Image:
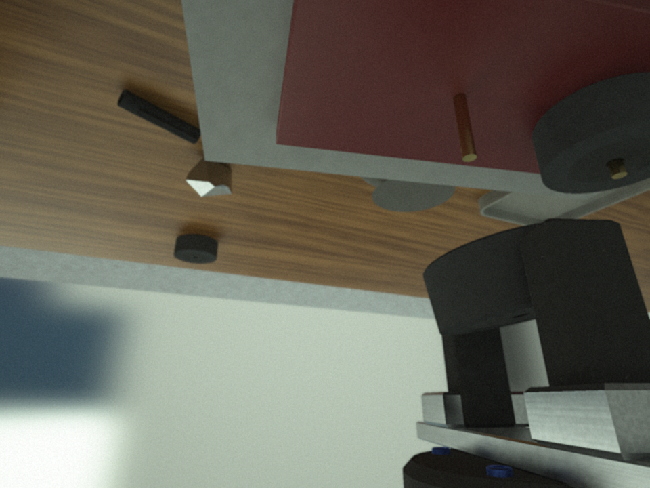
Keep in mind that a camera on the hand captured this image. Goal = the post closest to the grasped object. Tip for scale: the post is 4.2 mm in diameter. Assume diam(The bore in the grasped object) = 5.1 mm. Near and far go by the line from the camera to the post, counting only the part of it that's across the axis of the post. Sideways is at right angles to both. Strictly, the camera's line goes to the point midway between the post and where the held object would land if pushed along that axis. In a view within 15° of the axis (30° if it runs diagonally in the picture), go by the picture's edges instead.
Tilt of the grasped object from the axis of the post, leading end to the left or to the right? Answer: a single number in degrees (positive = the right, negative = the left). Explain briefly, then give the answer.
Leading end at (497, 254)
10 mm back along its center line: (509, 287)
If it were straight, that would be at (503, 287)
The difference has a component of 6.3 px to the right
At about 3.84 px/mm, that's 6.3 / 3.84 = 1.6 mm
Its tail end leans asin(1.6 / 10) = 9° that way, so its leading end points to the left
So: -9

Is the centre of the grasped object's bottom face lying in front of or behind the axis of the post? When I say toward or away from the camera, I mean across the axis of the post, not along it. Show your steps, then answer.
Leading end at (497, 254), post at (469, 158)
Gap along the axis ≈ 29.7 mm
Pushed straight on, it lands at (481, 167)
Its miss has a component of 12.3 px away from the viewer
Scale that way ≈ 1.62 px/mm
Offset = 12.3 / 1.62 = 7.6 mm
So: Behind

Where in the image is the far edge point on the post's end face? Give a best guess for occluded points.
(470, 161)

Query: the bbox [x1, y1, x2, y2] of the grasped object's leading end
[422, 219, 580, 280]

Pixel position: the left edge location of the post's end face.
(462, 159)

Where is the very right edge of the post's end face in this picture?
(476, 156)

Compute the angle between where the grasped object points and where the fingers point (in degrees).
10

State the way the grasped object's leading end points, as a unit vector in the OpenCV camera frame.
[-0.18, -0.91, 0.38]

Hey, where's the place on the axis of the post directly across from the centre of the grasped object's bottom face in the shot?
(484, 247)
